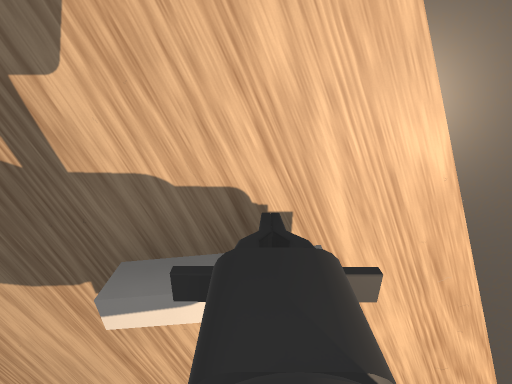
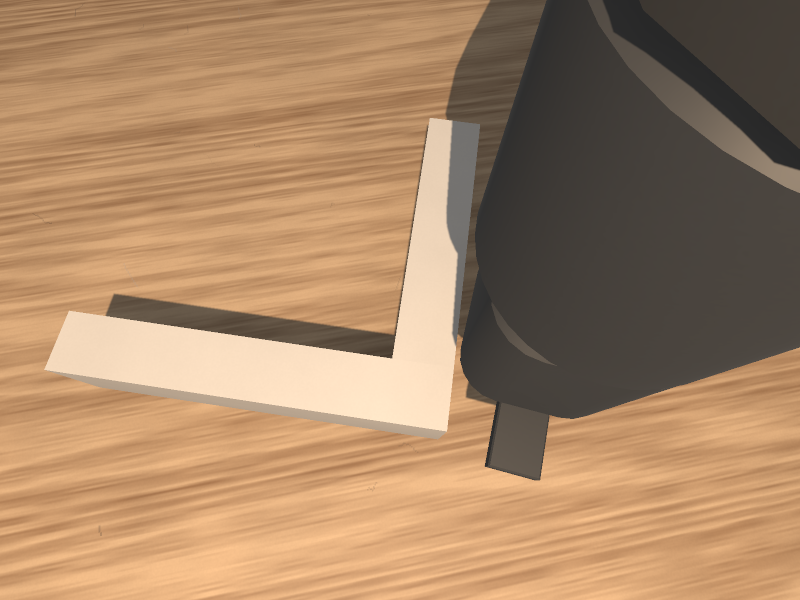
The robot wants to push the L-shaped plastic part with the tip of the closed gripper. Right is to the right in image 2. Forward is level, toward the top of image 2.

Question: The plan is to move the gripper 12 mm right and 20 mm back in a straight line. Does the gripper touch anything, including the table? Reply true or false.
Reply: false
